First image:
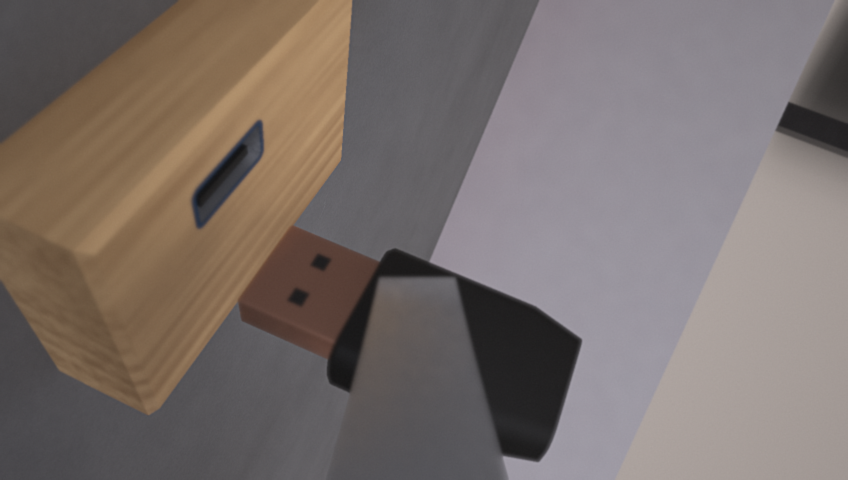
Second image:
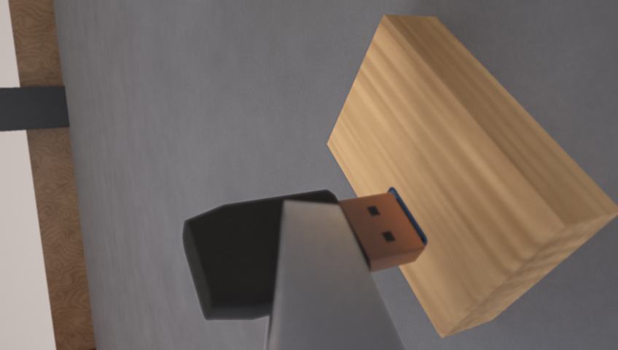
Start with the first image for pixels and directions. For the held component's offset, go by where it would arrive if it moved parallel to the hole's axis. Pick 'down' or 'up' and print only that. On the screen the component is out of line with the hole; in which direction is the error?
down

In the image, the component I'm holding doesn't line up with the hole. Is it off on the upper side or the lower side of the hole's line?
lower

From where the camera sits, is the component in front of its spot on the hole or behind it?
behind
